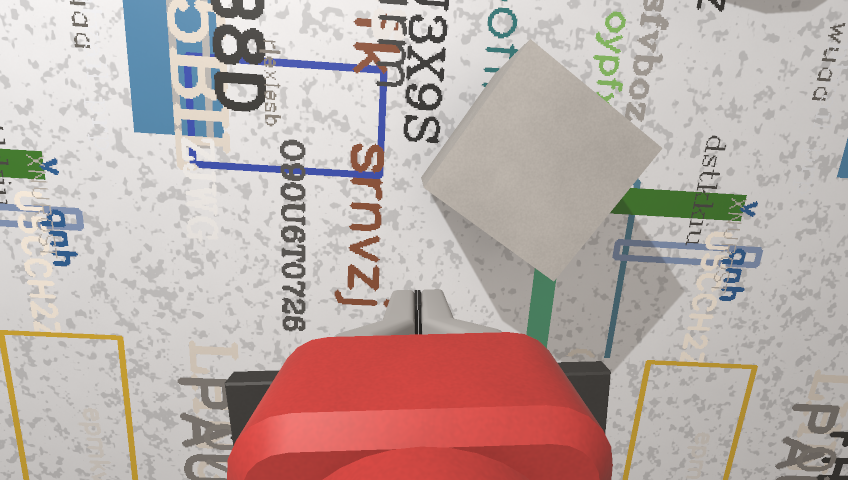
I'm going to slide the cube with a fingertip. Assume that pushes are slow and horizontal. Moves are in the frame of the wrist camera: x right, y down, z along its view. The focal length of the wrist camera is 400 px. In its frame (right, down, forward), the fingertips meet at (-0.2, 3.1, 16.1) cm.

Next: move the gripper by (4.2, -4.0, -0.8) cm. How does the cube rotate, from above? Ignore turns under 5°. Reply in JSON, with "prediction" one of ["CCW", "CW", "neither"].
{"prediction": "CCW"}
